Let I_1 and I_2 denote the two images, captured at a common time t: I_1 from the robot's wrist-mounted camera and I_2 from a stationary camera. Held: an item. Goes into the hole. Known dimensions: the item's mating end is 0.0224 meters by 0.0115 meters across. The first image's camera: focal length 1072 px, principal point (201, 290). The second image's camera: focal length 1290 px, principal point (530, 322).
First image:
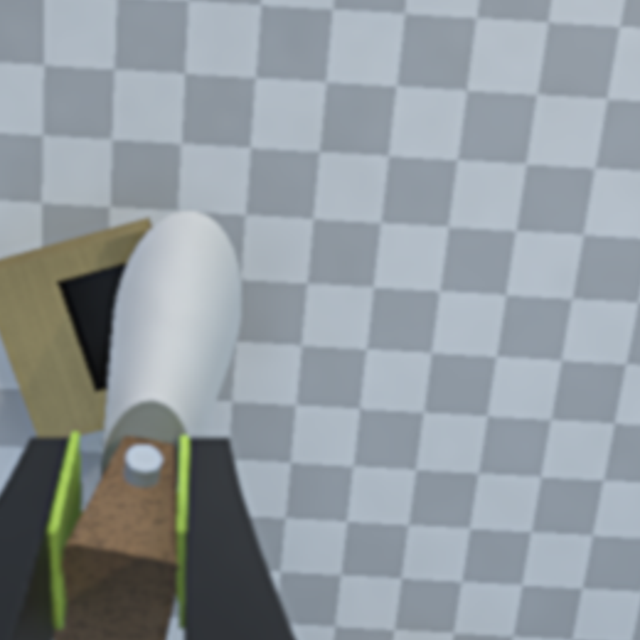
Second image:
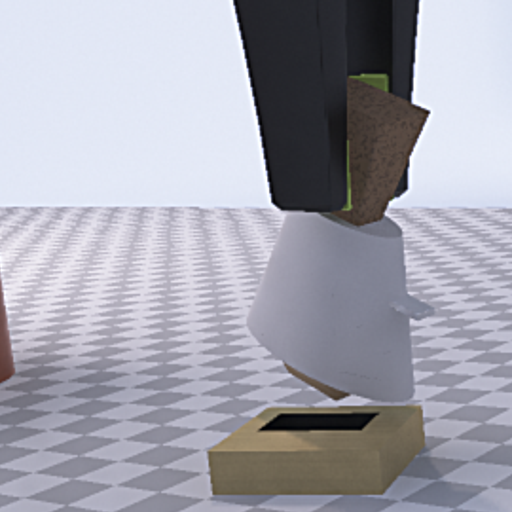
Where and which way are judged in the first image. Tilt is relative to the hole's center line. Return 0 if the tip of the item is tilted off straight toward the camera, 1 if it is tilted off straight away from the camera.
0

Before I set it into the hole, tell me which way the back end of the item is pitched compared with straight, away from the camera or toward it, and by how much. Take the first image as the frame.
Away from the camera by 20.3°

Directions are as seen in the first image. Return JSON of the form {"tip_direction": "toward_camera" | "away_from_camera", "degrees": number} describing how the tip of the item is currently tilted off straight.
{"tip_direction": "toward_camera", "degrees": 20.3}

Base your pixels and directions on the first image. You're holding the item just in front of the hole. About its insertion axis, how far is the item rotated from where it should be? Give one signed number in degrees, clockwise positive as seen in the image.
+25.7°

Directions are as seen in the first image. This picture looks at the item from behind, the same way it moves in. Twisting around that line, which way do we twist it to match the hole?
Counterclockwise.

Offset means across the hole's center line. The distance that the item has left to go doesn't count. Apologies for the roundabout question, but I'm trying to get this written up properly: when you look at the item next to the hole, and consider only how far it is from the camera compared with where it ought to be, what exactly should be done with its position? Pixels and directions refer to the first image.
Move it farther from the camera

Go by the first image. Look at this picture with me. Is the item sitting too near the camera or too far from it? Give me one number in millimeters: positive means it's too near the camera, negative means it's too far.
+11.0 mm

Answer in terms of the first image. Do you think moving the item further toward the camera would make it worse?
Yes

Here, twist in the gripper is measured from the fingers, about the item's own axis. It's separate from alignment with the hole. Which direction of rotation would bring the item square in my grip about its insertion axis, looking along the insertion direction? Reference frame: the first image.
Counterclockwise

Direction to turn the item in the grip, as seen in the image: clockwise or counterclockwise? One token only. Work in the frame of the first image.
counterclockwise

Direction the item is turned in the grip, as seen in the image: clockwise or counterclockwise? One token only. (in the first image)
clockwise

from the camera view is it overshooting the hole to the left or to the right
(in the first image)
to the right

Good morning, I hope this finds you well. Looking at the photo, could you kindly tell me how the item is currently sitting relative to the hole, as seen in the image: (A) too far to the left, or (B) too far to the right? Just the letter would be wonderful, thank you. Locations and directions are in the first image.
B

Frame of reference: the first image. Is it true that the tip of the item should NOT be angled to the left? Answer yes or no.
no

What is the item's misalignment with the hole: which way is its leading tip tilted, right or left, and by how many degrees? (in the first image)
Right, 2.6 degrees
